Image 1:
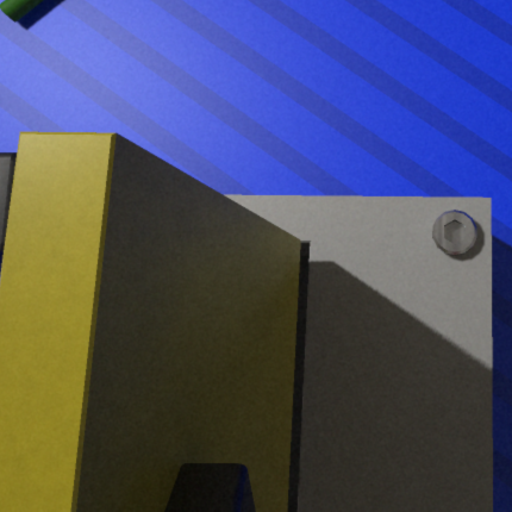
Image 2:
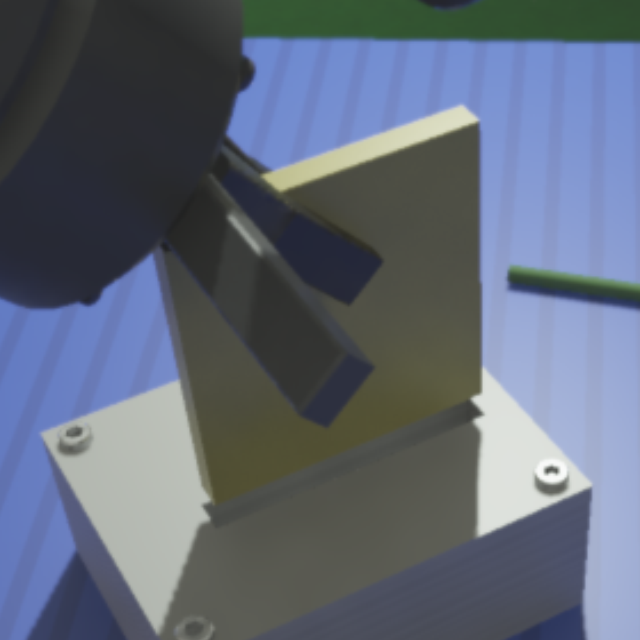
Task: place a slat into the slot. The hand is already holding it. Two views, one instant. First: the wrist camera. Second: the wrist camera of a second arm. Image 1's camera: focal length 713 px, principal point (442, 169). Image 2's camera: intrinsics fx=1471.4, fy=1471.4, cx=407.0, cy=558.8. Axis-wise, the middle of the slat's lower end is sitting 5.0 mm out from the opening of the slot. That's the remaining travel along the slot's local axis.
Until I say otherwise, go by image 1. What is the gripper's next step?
It's lined up and straight, so push it straight in.
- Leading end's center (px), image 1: (268, 452)
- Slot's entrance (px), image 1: (276, 447)
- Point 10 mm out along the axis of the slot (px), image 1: (258, 460)
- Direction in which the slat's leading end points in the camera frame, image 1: [-0.01, 0.21, 0.98]
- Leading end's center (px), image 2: (345, 439)
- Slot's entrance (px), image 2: (346, 458)
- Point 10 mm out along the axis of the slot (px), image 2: (342, 420)
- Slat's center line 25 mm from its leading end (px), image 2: (334, 336)
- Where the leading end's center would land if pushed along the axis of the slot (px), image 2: (347, 458)
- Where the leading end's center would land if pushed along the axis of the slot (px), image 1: (277, 446)
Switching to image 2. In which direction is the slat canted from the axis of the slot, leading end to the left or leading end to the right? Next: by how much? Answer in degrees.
0.3° right
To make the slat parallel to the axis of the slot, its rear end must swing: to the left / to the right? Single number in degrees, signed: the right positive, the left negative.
0.3
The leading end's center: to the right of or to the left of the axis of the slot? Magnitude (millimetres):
0 mm
